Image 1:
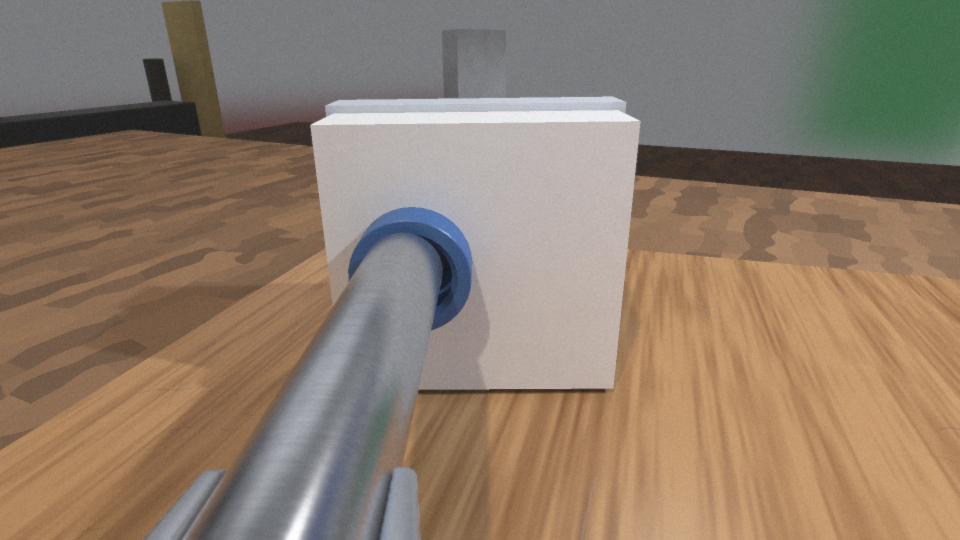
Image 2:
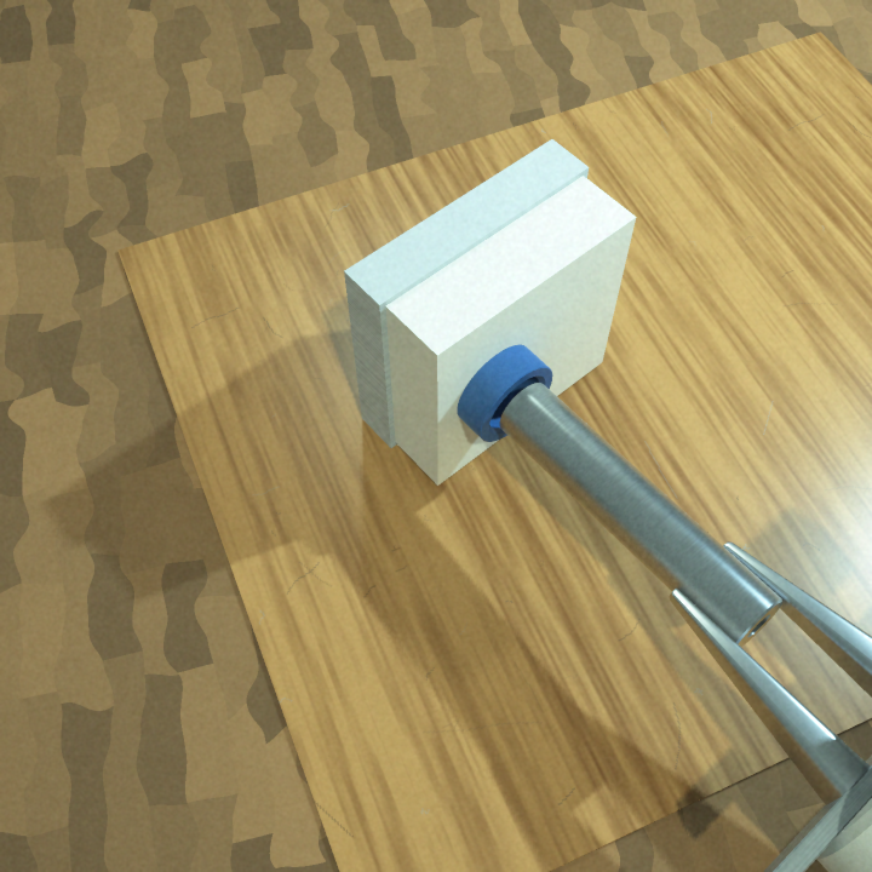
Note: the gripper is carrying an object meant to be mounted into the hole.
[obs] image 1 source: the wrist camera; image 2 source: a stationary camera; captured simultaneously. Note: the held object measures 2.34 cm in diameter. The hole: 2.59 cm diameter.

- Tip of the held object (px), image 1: (403, 270)
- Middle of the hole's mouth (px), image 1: (409, 279)
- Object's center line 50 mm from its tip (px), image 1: (369, 352)
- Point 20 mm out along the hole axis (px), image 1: (401, 308)
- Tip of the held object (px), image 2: (522, 406)
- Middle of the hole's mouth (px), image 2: (517, 405)
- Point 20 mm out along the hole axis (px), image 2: (553, 439)
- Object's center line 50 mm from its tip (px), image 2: (616, 493)
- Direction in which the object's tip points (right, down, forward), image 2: [-0.64, -0.64, 0.44]
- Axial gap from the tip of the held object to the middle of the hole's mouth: 3.7 mm
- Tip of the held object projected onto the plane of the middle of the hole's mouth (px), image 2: (516, 400)
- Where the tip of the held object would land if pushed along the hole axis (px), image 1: (405, 265)

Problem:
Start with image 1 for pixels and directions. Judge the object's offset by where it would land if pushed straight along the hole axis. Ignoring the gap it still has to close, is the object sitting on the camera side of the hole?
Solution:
Yes

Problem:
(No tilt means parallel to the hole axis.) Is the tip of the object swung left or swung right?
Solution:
It's swung right.

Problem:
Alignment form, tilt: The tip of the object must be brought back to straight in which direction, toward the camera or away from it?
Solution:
The tip must be brought back 2.0° toward the camera.

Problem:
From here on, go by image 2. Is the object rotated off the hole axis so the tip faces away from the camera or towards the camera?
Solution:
Away

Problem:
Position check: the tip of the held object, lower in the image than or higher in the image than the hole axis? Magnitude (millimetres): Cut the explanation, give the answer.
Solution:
Higher, 1.0 mm
